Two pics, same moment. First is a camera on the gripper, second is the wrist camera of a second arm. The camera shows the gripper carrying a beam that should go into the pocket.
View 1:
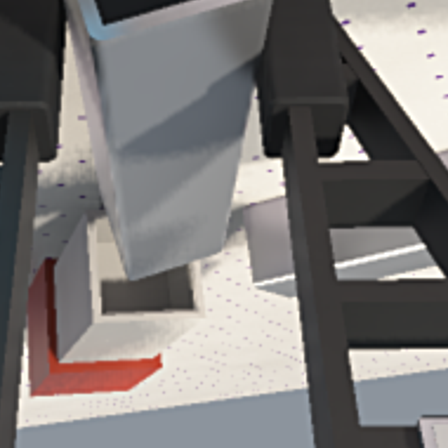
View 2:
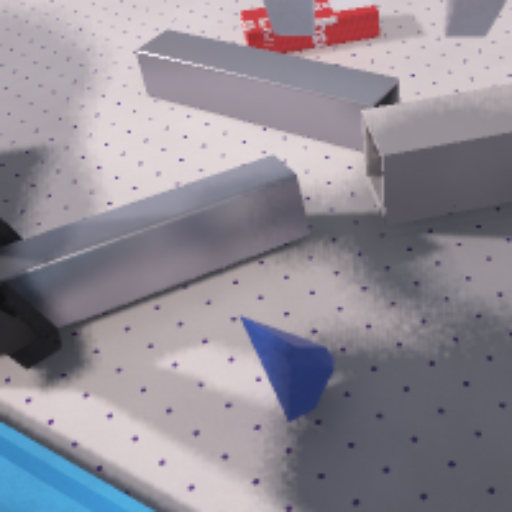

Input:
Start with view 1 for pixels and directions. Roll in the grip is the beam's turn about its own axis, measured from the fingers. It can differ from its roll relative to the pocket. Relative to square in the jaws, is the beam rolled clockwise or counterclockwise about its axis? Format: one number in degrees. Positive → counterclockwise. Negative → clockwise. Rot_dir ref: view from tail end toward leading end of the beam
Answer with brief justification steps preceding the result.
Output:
Across its leading end, its midline runs from [112, 234] to [208, 204]
Square in the fingers, that would run from [110, 220] to [211, 218]
So it's rolled about 17° counterclockwise
Answer: +17
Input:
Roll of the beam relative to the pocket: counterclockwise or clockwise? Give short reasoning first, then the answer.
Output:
Across its leading end, its midline runs from [112, 234] to [208, 204]
Matched to the pocket, that would run from [110, 224] to [210, 214]
So it's rolled about 13° counterclockwise
Answer: counterclockwise
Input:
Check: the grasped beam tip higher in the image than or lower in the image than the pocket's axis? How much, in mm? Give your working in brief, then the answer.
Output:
Leading end at [161, 219], pocket at [145, 263]
Gap along the axis ≈ 25.5 mm
Pushed straight in, it lands at [133, 254]
Its miss has a component of 8.4 px toward the top of the picture
Scale that way ≈ 4.42 px/mm
Offset = 8.4 / 4.42 = 1.9 mm
Answer: 1.9 mm higher
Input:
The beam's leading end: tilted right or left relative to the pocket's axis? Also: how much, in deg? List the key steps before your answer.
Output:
Leading end at [161, 219]
50 mm back along its center line: [159, 122]
If it were straight, that would be at [239, 121]
The difference has a component of 77.2 px left
At about 6.32 px/mm, that's 77.2 / 6.32 = 12.2 mm
Its tail end leans asin(12.2 / 50) = 14° that way, so its leading end points right
Answer: 14° right
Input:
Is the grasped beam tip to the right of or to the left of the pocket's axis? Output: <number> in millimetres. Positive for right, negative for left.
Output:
-2.7
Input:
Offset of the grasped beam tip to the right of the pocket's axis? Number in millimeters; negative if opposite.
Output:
-2.7
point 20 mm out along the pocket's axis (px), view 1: [167, 237]
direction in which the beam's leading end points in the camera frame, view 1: [0.02, 0.43, 0.90]
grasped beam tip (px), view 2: [291, 194]
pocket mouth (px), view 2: [373, 167]
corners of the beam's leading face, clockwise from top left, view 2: [272, 153], [297, 174], [310, 236], [286, 212]
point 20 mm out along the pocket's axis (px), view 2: [307, 180]
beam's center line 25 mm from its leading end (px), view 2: [211, 222]
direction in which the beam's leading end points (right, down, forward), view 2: [0.90, -0.35, 0.27]
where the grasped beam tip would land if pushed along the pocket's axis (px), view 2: [375, 178]
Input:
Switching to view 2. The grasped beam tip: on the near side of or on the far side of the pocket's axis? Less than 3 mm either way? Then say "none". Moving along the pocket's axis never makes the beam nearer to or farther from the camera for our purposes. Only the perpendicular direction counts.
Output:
none
